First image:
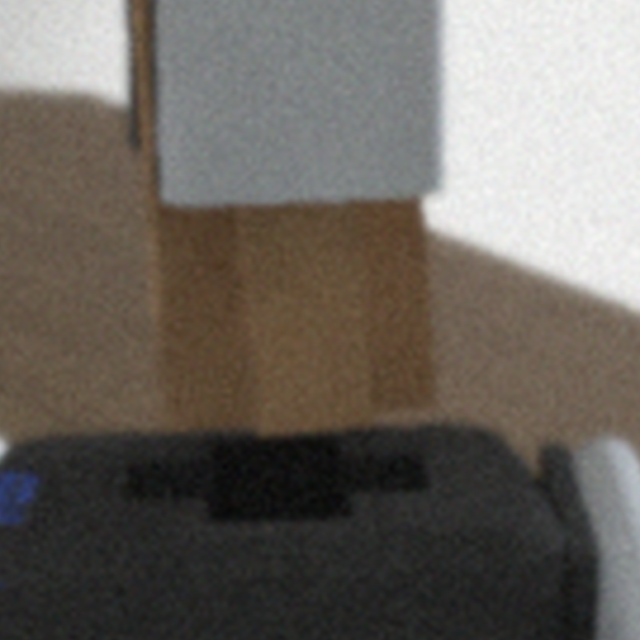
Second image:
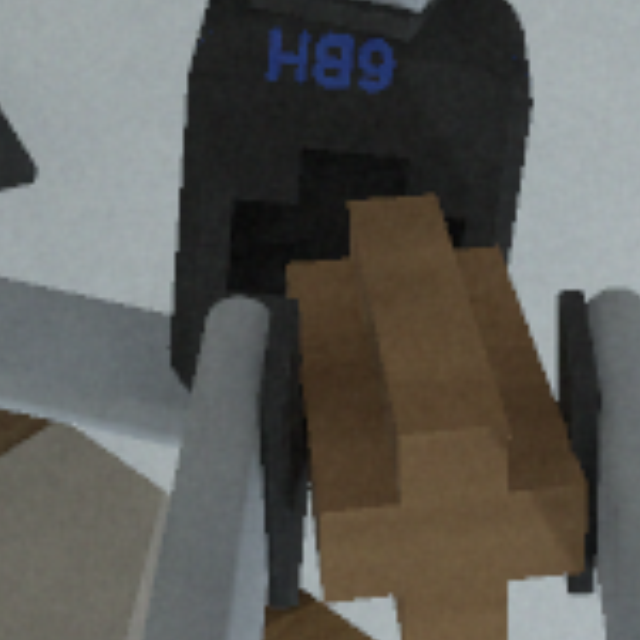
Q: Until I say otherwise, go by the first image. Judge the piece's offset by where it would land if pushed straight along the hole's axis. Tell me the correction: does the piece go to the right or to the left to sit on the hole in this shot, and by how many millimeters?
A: To the left, 1.5 millimeters
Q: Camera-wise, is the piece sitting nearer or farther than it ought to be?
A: farther
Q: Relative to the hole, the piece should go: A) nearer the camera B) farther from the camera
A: A
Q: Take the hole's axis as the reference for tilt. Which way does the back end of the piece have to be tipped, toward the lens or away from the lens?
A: Toward the lens
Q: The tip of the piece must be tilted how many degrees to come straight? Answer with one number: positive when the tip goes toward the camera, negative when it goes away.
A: -7°
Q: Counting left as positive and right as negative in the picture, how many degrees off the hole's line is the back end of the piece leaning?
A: 3°
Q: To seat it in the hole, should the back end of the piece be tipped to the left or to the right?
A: right
